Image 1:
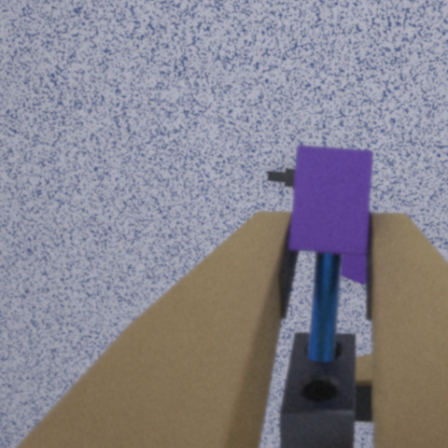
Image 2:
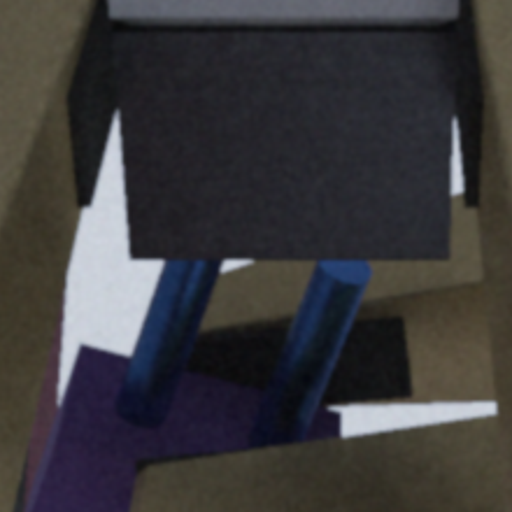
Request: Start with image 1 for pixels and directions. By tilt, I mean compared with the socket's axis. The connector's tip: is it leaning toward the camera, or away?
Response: toward

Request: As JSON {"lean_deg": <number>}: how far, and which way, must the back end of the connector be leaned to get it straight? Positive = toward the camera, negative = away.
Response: {"lean_deg": 19}

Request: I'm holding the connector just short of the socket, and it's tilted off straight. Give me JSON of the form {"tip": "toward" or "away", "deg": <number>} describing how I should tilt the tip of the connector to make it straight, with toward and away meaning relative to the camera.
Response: {"tip": "away", "deg": 19}

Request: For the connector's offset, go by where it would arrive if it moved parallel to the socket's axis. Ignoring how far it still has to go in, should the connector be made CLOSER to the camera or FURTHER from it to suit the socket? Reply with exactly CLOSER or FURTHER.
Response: CLOSER

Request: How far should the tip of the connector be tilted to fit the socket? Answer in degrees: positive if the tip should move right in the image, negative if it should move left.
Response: +4°
